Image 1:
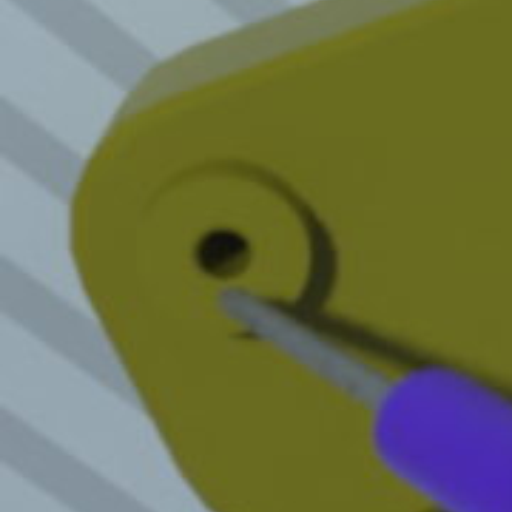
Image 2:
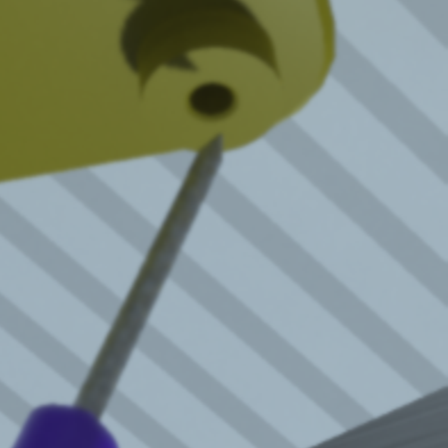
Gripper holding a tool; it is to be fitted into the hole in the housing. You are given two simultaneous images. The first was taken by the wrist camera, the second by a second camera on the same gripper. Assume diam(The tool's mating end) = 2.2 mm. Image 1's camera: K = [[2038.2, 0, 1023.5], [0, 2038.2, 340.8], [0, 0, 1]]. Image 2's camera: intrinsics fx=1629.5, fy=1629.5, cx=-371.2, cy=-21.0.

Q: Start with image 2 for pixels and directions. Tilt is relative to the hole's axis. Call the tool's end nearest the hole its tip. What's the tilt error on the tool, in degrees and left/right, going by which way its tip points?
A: 21° right

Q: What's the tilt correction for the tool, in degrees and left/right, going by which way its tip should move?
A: 21° left

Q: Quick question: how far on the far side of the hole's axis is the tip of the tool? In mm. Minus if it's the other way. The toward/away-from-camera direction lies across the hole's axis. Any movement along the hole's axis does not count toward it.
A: -1

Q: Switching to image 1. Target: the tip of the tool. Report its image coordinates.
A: [221, 292]

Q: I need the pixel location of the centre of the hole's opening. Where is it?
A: [224, 256]

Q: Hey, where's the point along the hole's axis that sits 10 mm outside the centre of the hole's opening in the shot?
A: [215, 289]

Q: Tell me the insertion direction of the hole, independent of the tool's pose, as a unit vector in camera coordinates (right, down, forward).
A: [-0.30, -0.28, 0.91]

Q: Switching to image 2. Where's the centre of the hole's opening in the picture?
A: [211, 101]

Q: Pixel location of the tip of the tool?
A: [220, 134]

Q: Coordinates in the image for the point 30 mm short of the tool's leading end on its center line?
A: [111, 360]

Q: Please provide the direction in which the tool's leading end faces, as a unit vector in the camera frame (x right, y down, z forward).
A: [0.53, -0.52, 0.67]

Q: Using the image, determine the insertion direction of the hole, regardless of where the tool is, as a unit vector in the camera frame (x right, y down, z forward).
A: [0.18, -0.57, 0.80]

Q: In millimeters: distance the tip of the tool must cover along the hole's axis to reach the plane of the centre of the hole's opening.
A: 6 mm

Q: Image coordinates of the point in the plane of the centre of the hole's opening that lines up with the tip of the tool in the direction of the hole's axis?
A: [213, 91]

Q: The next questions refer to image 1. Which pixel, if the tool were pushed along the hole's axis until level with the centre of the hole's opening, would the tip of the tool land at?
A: [225, 271]
